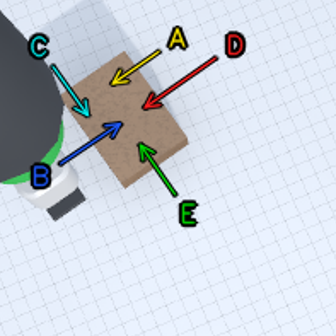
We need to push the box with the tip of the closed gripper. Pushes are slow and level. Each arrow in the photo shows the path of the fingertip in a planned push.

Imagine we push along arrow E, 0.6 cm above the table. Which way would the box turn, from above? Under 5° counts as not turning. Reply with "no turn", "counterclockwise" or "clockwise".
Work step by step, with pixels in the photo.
The push goes from (175, 194) to (140, 145).
In the photo, it goes mostly up.
The center of mass is at (124, 120).
The push's line passes through the center of mass.
Pushing up, through the center of mass, slides it with almost no turn.
Answer: no turn
